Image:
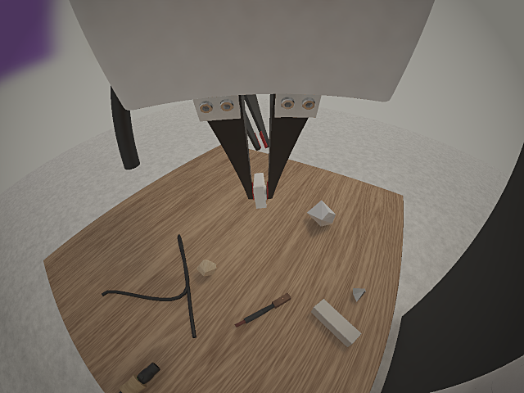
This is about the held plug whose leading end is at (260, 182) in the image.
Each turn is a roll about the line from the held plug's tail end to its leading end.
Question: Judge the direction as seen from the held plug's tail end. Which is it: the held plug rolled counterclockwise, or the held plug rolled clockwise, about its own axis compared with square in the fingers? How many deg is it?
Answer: counterclockwise, 6 deg
